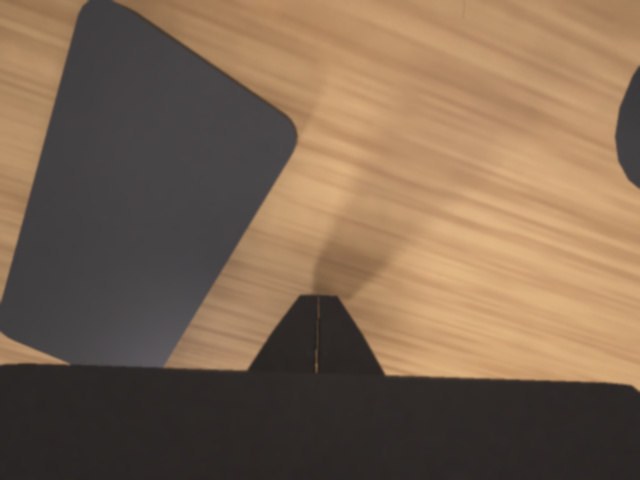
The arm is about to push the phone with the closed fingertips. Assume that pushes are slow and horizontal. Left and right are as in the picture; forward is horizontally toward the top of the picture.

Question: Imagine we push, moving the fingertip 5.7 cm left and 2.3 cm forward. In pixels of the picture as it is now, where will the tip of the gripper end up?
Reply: (170, 259)

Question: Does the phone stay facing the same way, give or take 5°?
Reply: Yes
